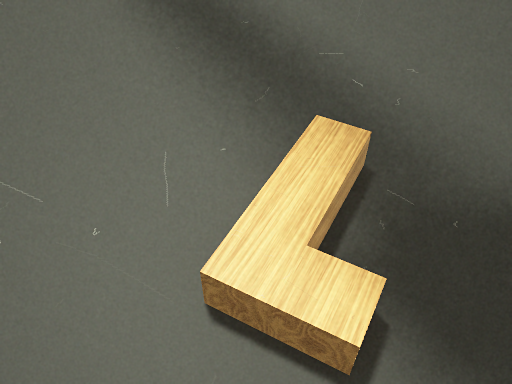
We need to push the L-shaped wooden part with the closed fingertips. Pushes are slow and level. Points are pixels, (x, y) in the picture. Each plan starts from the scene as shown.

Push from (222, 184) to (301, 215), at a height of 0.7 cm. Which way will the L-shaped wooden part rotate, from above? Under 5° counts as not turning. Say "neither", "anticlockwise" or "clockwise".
clockwise

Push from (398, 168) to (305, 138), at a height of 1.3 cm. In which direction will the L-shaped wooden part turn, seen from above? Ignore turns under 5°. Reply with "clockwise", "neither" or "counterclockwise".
counterclockwise

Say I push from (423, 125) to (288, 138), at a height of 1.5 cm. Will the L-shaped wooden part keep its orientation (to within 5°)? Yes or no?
No

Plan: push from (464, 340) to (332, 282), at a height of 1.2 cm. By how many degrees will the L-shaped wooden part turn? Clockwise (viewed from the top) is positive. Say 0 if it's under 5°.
19

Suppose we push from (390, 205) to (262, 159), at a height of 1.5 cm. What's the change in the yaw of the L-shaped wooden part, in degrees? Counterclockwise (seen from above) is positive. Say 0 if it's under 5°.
47

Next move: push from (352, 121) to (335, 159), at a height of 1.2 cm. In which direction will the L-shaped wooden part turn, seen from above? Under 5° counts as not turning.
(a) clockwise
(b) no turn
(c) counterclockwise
b

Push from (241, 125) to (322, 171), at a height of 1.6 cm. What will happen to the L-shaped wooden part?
It slides, and turns clockwise by about 25° (seen from above).

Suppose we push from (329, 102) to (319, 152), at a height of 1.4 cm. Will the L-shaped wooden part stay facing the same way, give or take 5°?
Yes

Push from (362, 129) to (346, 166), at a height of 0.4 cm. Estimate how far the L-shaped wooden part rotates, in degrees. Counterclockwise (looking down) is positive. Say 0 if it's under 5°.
0
